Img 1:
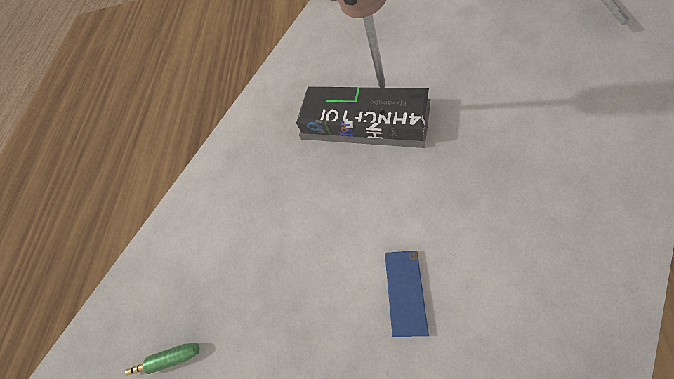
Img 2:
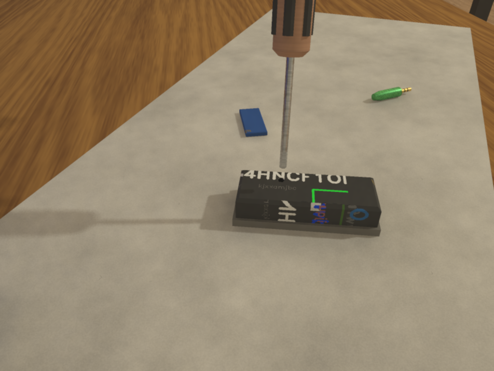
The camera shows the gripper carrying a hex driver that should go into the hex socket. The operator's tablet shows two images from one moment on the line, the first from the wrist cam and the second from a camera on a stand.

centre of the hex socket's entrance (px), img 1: [383, 112]
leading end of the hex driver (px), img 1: [382, 85]
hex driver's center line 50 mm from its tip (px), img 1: [368, 22]
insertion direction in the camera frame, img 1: [0.21, 0.41, 0.89]
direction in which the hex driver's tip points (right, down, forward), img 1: [0.26, 0.19, 0.95]
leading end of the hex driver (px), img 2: [282, 167]
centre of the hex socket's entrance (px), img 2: [281, 179]
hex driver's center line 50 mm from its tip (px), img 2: [289, 77]
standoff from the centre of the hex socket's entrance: 14.5 mm
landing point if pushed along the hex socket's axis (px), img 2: [281, 187]
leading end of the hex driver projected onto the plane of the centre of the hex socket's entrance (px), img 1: [383, 102]
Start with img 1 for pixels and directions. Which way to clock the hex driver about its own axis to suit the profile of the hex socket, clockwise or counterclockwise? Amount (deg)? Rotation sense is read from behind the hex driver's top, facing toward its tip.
Hard to tell from this view: somewhere between 15 degrees clockwise and 28 degrees counterclockwise. A closer look or another angle would help.
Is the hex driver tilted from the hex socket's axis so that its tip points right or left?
right
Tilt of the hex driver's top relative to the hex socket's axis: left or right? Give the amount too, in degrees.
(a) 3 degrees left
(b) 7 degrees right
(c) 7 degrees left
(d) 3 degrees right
a
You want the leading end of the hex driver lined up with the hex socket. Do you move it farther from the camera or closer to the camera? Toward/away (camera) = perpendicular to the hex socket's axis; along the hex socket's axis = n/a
closer
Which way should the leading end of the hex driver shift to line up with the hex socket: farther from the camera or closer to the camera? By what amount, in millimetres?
closer, 7.5 mm
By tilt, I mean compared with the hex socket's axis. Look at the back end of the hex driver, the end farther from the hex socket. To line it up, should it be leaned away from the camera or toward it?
Away
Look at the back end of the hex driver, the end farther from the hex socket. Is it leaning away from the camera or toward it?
Toward it
